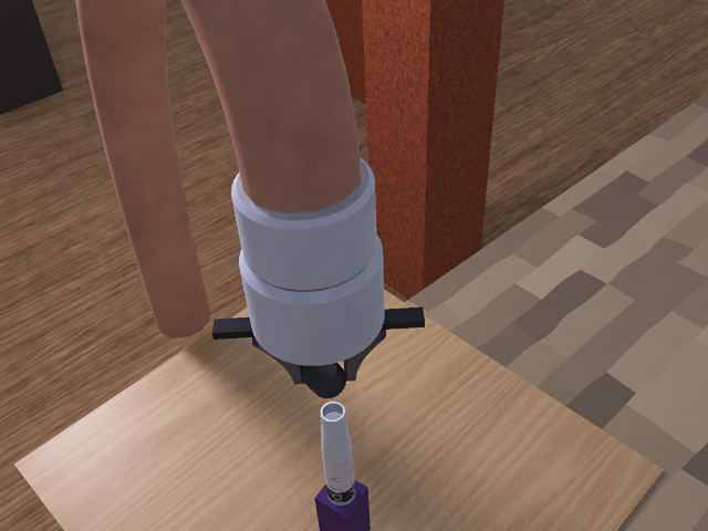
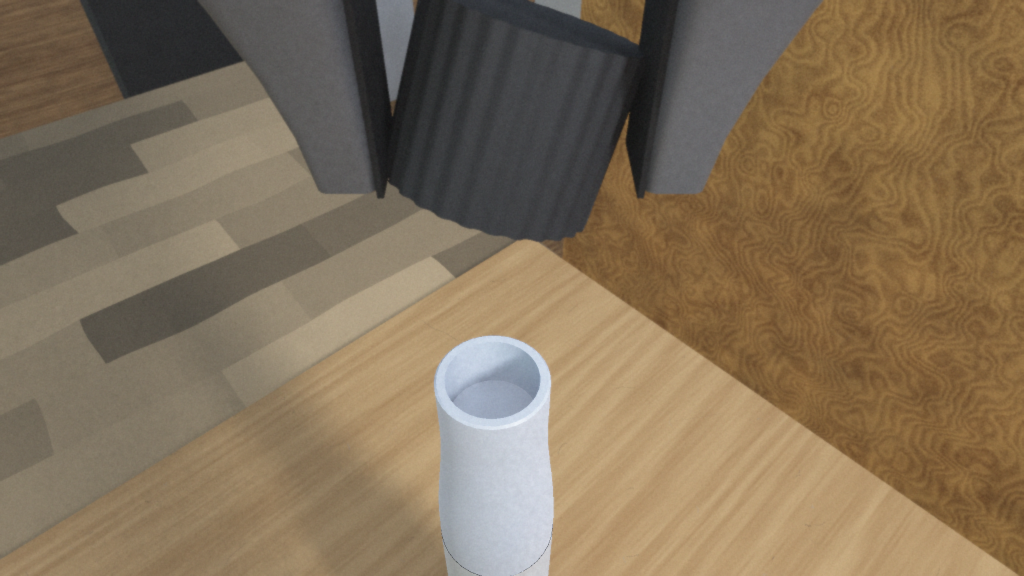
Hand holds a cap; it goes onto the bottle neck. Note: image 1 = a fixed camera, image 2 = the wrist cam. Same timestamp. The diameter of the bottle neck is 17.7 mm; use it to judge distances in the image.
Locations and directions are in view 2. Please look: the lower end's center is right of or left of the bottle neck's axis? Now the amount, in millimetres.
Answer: 0 mm
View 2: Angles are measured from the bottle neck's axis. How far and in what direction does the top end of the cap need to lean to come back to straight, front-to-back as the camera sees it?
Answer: 15.5° toward the camera
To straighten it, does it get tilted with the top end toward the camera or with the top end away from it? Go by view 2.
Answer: Top toward
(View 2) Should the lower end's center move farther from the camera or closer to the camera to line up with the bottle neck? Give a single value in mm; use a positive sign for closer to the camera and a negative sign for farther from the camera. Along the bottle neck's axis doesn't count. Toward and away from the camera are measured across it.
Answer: 1
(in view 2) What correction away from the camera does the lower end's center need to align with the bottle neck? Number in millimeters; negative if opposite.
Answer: -1
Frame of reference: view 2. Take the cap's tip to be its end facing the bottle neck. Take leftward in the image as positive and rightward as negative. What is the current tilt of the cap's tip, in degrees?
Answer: 17.3°
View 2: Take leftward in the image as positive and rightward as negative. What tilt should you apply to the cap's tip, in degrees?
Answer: -17.3°
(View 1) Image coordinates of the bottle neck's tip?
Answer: (332, 411)
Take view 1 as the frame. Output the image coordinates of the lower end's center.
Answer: (329, 381)
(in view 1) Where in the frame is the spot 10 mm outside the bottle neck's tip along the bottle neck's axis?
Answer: (331, 402)
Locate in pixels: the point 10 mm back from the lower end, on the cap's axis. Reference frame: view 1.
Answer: (324, 375)
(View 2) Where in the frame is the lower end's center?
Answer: (486, 189)
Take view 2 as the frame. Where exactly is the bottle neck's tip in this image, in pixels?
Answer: (492, 378)
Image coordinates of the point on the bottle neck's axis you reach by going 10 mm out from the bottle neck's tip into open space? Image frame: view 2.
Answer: (491, 335)
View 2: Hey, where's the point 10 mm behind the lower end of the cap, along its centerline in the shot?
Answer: (511, 106)
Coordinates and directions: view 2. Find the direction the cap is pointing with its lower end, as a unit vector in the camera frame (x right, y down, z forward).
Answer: [-0.29, 0.84, 0.47]
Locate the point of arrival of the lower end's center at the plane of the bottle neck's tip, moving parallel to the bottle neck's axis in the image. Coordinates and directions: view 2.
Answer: (492, 372)
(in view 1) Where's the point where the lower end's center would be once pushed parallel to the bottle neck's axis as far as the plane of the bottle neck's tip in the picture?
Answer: (332, 412)
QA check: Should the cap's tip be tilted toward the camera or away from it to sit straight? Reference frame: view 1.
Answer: The tip should be tilted 15.0° toward the camera.
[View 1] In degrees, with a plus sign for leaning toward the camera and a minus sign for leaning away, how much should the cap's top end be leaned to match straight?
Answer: -15.0°
